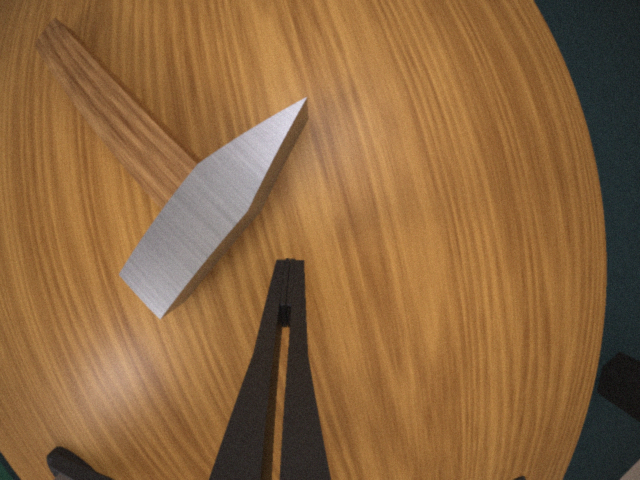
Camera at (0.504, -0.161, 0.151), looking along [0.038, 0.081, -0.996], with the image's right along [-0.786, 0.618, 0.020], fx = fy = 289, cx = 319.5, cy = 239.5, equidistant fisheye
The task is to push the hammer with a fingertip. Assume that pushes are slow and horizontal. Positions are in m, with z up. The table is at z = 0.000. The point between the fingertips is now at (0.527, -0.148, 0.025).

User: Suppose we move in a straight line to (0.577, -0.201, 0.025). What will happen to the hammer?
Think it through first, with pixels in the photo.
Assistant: The push goes from (291, 269) to (146, 245).
In the photo, it goes mostly left.
The center of mass is at (189, 202). Projected to the push's height, it's at (180, 202).
The push's line passes below the center of mass.
Pushing left, below the center of mass, turns it clockwise.
Answer: It slides, and turns clockwise by about 25° (seen from above).

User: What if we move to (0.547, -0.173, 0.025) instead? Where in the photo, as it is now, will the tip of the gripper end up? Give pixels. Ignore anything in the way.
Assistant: (222, 252)

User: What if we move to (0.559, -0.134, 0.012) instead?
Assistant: (261, 323)

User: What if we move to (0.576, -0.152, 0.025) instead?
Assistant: (207, 323)

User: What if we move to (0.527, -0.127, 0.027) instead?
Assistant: (320, 307)

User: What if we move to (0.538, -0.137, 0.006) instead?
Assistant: (290, 292)

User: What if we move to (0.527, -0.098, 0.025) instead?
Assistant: (357, 349)
